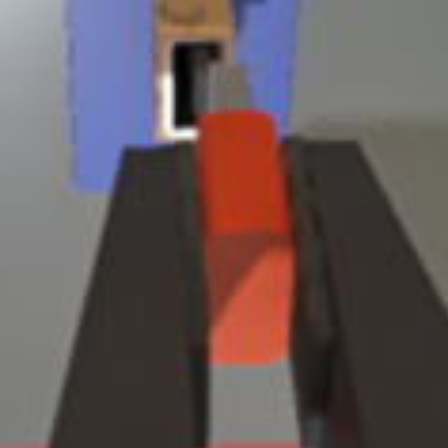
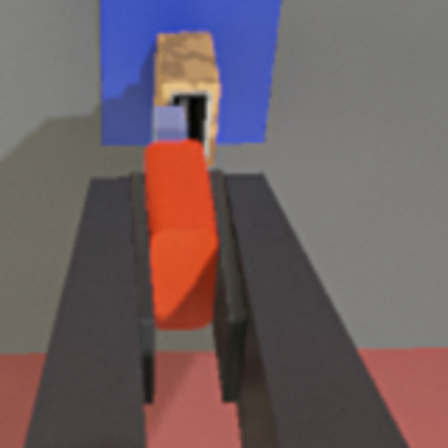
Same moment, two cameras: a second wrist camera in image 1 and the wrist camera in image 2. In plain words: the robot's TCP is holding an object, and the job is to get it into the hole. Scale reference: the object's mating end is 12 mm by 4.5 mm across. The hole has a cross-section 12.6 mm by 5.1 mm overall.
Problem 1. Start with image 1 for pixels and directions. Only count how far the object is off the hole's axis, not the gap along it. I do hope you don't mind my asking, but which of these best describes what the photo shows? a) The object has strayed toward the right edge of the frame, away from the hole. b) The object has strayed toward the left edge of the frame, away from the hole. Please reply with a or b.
a
